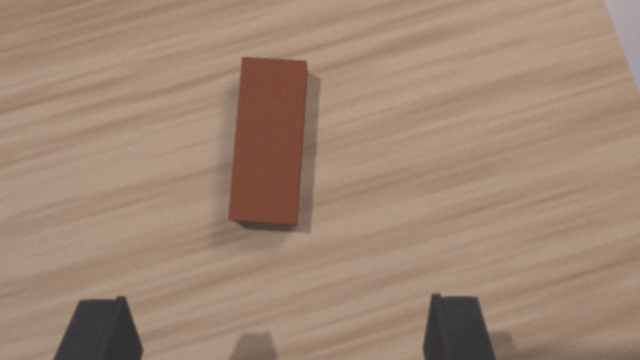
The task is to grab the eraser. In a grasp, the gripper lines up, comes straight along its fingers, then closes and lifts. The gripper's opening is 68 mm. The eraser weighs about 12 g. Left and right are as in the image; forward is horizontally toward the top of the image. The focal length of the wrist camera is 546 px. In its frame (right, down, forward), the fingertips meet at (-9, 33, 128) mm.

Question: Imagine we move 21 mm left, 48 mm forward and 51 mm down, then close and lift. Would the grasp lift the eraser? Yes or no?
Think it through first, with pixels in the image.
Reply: Open fingertips: (131, 158) and (332, 157)
Their height above the table: 10 mm
Way in: clear.
The fingers overlap it by 14 mm from their tips.
Width at the pads: 24 mm
Once gripped, the pads press on it head-on.
Weight: about 12 g
Center of mass: (269, 142)
The pads can hold that.
Answer: Yes

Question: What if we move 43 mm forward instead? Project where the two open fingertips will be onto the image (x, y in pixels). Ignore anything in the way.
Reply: (143, 144) and (421, 141)

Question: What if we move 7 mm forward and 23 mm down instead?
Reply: (165, 288) and (409, 286)
